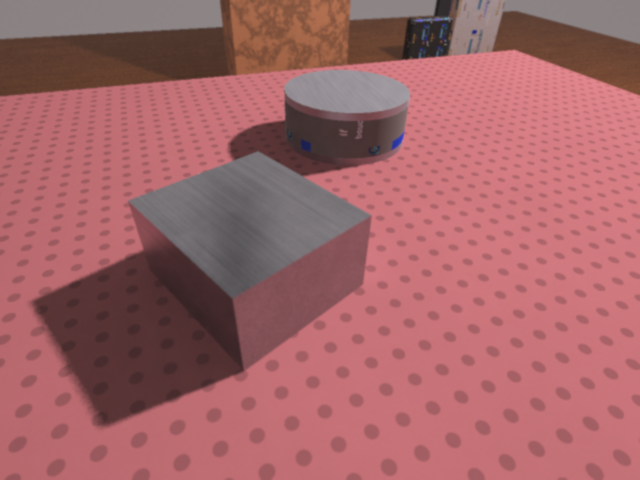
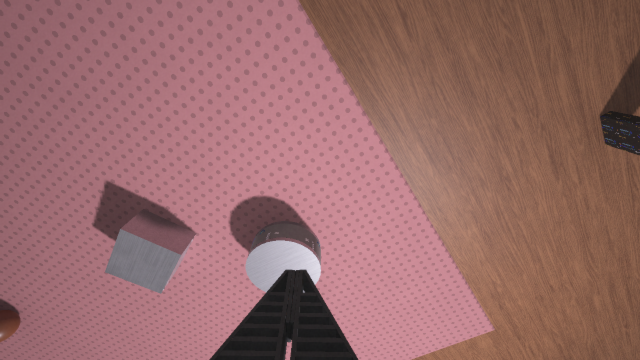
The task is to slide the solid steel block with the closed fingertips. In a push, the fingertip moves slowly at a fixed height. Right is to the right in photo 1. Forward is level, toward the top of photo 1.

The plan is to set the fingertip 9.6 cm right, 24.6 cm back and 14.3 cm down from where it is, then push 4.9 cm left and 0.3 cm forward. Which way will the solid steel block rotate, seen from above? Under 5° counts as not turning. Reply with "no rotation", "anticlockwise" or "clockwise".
clockwise
